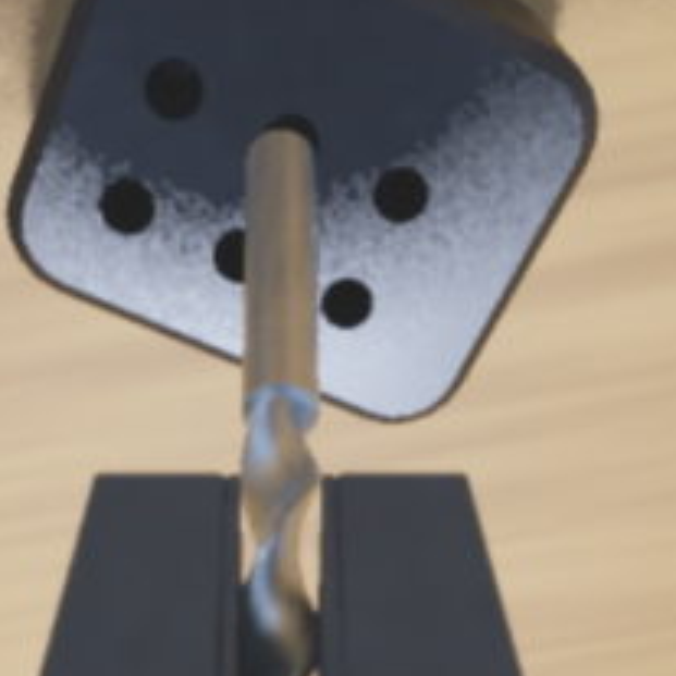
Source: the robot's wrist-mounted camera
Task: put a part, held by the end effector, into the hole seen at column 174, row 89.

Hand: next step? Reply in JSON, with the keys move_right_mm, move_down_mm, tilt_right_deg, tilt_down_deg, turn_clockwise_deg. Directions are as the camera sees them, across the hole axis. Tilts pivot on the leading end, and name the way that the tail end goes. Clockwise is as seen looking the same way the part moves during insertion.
{"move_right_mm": -9.0, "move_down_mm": 0.3, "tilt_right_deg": 2, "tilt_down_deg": -18, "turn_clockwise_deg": 0}
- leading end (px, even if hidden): (280,156)
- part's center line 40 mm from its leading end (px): (280,536)
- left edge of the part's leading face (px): (253,156)
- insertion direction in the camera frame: [-0.03, -0.59, 0.81]
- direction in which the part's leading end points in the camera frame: [0.00, -0.81, 0.59]

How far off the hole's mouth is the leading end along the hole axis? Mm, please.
Unclear from nearly end-on: probably 13 to 28 mm. A side view would help.
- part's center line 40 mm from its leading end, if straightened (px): (304,364)
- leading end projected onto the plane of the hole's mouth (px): (272,85)
